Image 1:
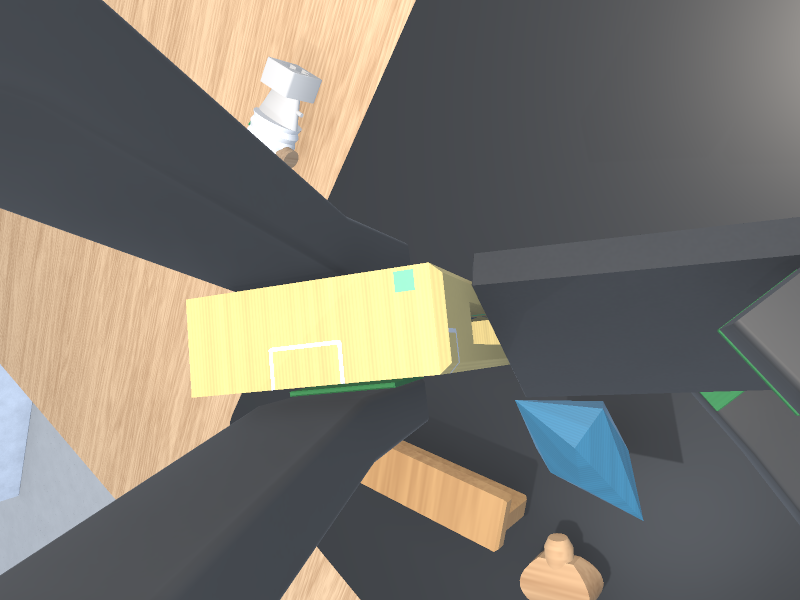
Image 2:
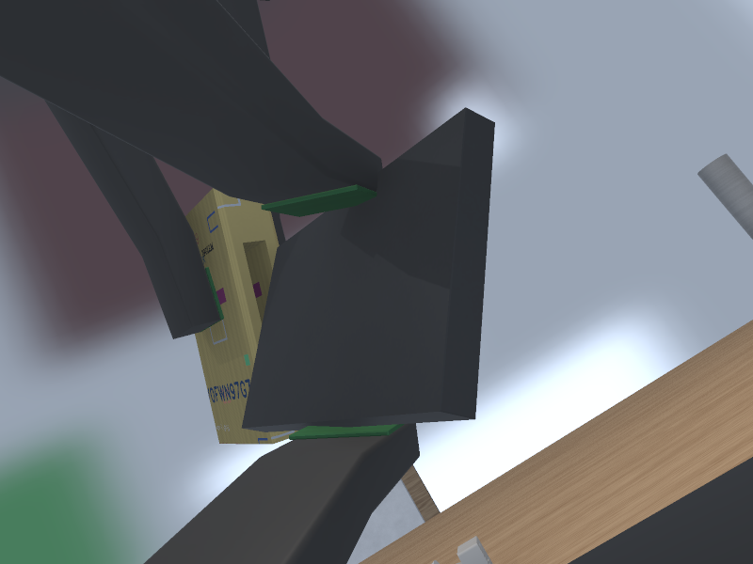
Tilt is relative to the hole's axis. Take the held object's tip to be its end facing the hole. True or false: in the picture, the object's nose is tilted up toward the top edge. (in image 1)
True
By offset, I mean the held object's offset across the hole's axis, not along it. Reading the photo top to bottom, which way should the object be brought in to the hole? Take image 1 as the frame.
Toward the top
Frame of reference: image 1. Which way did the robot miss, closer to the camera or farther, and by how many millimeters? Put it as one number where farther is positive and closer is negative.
+1.3 mm
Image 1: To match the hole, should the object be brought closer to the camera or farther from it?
Closer
